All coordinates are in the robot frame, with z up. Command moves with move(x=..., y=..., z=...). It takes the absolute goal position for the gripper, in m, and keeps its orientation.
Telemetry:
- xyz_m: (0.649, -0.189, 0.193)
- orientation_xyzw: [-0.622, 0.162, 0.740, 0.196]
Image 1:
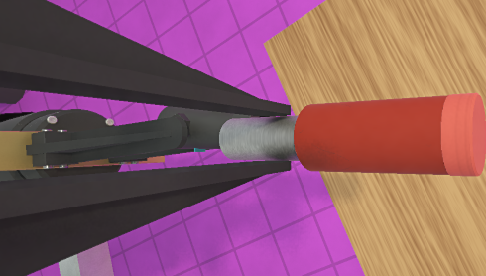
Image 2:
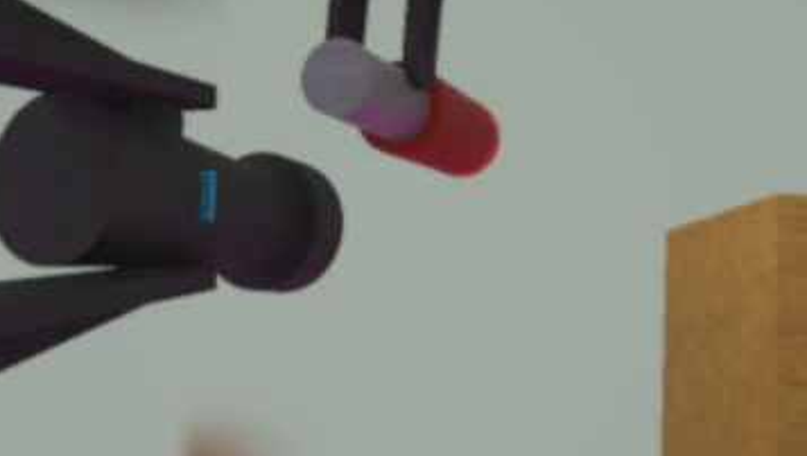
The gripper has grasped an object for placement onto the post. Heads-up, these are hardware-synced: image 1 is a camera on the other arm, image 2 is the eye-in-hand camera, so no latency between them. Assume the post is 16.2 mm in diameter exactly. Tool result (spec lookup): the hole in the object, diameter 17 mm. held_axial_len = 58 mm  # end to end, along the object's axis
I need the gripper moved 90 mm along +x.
move(x=0.739, y=-0.189, z=0.193)
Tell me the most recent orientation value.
[-0.622, 0.162, 0.740, 0.196]
